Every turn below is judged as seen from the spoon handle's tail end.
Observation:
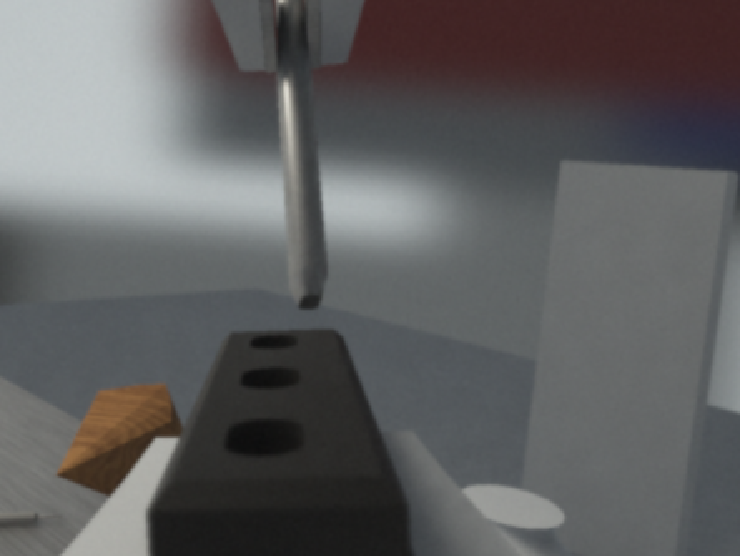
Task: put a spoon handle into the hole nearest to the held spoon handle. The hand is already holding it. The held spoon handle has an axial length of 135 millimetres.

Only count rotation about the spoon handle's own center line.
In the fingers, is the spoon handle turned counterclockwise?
Yes
